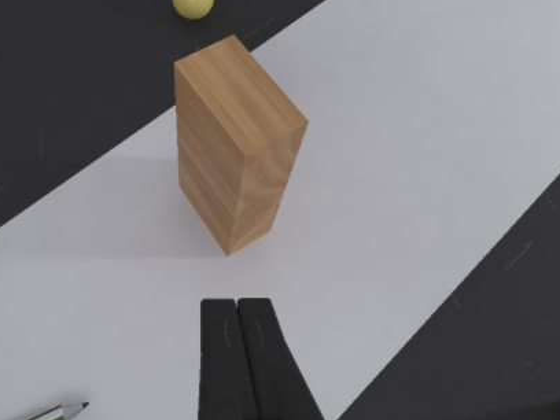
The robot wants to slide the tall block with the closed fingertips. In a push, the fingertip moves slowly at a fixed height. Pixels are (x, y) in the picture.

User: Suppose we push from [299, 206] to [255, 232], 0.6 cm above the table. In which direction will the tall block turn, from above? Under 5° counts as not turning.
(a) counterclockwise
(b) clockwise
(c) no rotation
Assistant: b
